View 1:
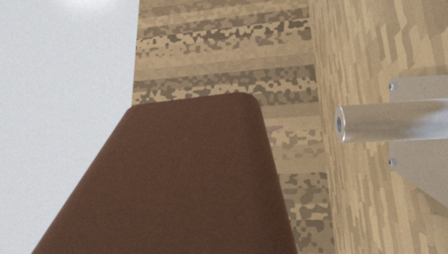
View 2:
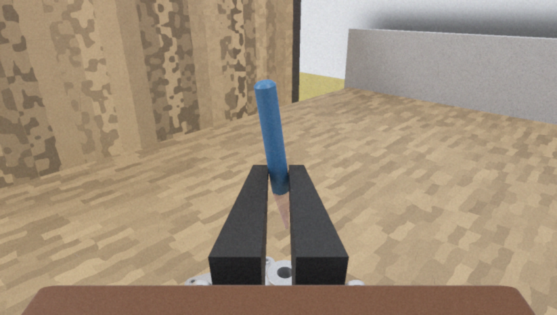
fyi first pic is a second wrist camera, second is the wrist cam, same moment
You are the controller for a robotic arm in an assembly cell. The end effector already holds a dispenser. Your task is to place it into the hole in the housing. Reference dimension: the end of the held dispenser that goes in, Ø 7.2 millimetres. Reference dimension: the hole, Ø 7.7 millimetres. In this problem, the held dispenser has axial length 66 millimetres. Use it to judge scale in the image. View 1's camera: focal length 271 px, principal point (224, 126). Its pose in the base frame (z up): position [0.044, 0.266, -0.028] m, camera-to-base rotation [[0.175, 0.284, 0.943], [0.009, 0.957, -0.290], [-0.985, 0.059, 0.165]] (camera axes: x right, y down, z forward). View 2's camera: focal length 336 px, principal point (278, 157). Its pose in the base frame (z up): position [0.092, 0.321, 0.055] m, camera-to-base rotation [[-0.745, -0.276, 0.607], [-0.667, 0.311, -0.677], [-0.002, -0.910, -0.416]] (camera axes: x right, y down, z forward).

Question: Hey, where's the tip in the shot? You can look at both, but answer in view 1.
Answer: (282, 126)
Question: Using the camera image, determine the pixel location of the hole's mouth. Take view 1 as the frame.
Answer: (339, 124)
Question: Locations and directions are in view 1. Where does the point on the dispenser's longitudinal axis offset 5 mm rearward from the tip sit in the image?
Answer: (272, 128)
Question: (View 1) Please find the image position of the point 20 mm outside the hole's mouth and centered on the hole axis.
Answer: (294, 127)
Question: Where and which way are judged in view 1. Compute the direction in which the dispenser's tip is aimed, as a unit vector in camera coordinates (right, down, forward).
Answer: [0.97, -0.22, -0.14]
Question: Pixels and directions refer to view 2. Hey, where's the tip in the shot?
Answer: (286, 227)
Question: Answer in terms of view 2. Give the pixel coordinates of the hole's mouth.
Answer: (284, 272)
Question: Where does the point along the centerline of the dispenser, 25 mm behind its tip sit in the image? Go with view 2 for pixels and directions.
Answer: (279, 181)
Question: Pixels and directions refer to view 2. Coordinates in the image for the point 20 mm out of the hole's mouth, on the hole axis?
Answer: (285, 238)
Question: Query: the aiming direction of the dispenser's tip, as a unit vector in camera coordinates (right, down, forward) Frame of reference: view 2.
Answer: [0.13, 0.85, 0.51]
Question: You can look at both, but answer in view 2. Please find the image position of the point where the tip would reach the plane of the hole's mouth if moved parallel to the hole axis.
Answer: (286, 272)
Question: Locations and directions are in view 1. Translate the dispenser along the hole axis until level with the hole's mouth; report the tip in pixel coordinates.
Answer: (339, 123)
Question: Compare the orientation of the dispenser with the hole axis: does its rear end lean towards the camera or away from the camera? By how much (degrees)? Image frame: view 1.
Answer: 1° towards
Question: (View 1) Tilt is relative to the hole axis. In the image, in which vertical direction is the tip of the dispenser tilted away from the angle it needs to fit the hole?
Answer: Up
